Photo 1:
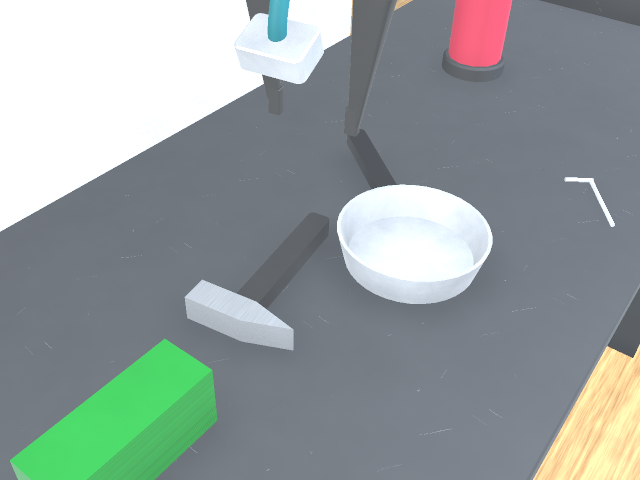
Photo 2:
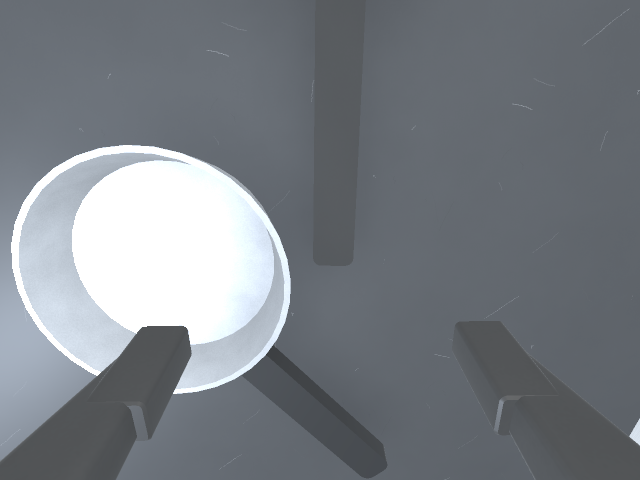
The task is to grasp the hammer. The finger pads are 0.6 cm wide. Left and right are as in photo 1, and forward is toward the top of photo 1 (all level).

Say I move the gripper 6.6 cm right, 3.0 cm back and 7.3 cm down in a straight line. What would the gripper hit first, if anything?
Nothing
